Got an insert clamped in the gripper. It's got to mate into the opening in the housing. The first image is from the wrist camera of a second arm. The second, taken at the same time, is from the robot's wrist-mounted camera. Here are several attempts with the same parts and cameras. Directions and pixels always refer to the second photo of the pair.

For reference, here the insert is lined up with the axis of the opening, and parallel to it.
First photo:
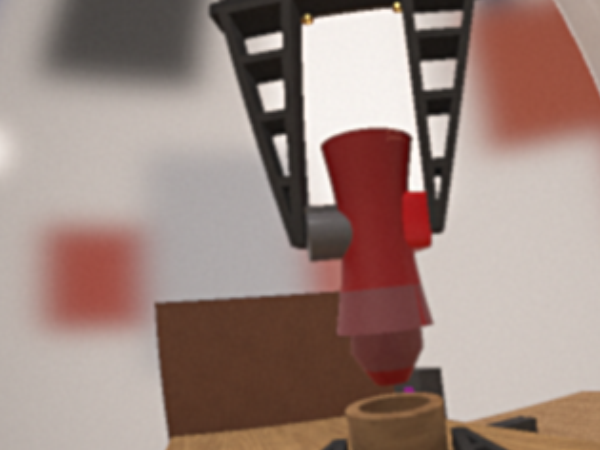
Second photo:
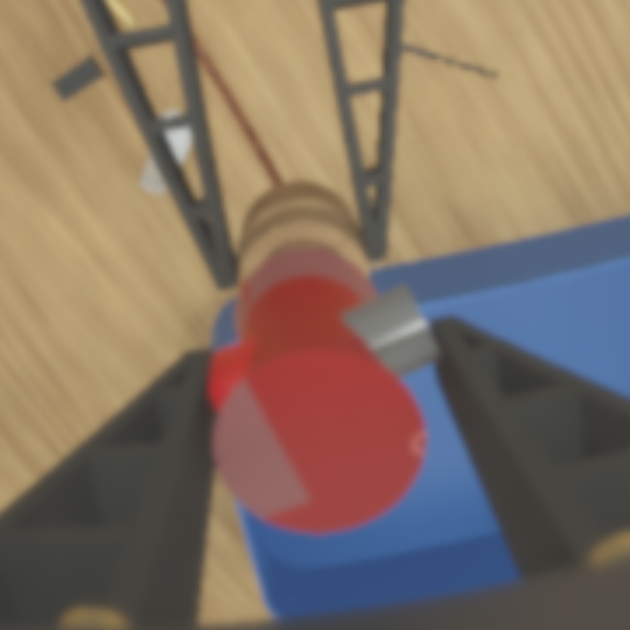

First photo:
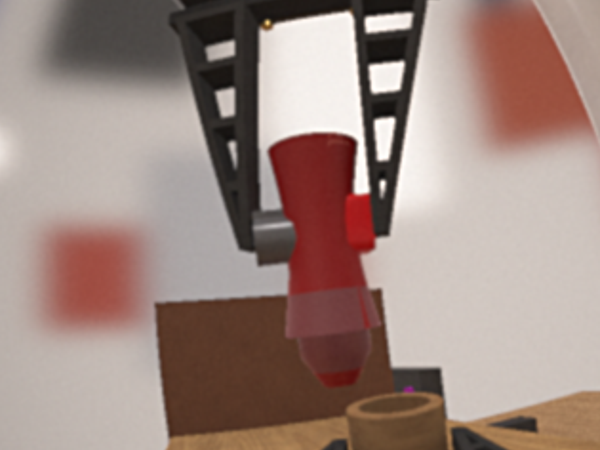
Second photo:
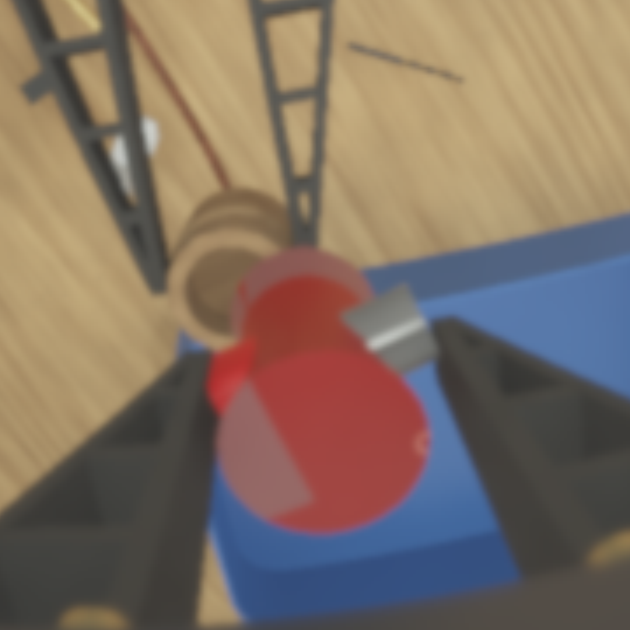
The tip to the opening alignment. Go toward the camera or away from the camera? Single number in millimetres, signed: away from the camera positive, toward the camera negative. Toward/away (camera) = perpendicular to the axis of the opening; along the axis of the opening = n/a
3.1
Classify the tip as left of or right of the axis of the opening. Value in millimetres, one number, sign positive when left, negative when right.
-14.4
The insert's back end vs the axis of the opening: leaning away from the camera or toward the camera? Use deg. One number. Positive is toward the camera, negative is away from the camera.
0
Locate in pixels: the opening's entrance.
(232, 292)
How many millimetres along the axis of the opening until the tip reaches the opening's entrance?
7.4 mm

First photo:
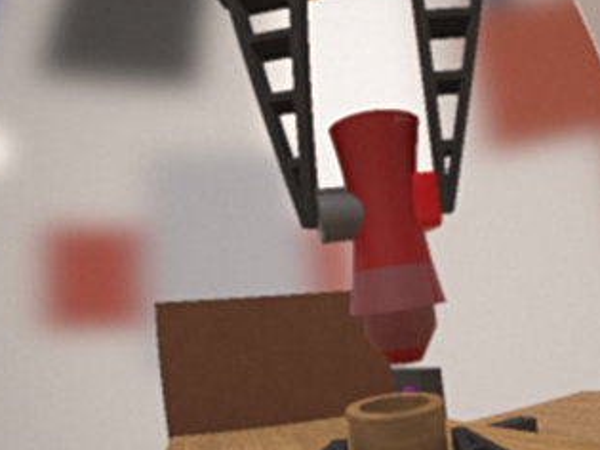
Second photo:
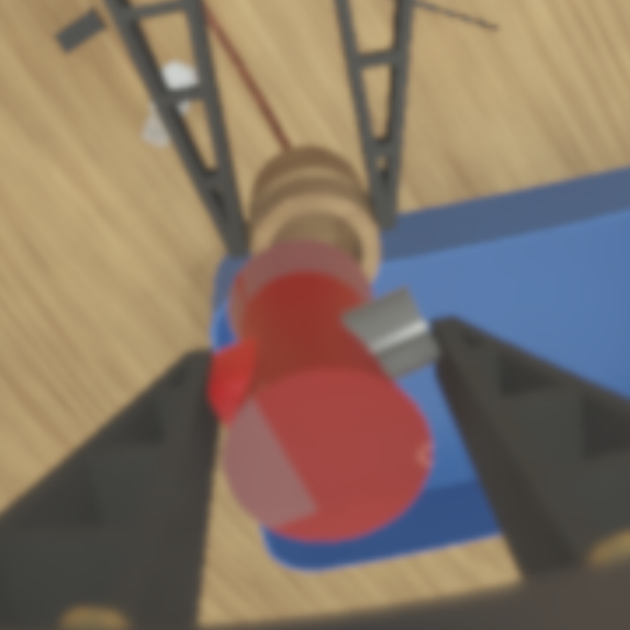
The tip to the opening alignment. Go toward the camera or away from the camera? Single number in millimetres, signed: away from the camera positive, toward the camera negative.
-0.6
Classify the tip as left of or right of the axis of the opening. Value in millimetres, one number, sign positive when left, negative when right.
4.8
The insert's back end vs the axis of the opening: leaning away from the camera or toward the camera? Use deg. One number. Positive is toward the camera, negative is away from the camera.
0
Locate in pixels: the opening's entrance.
(316, 255)
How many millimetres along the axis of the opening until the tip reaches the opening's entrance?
11.8 mm

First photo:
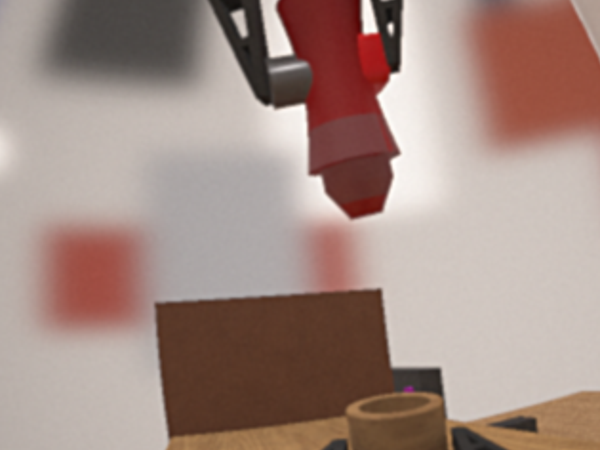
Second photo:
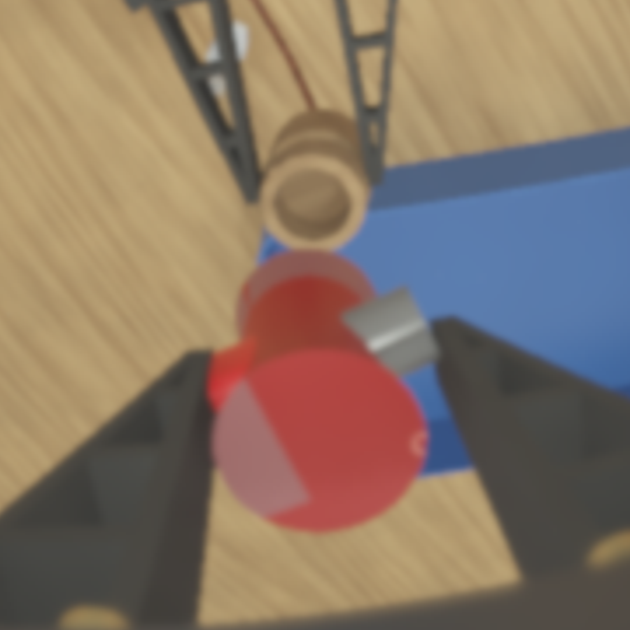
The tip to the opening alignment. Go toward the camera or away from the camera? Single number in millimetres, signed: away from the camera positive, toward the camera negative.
0.7
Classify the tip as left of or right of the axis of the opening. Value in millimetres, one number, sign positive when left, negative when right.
-1.8
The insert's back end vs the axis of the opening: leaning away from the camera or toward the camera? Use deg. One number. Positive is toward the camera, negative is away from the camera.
10
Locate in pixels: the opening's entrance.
(312, 205)
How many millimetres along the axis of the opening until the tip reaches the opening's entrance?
54.7 mm
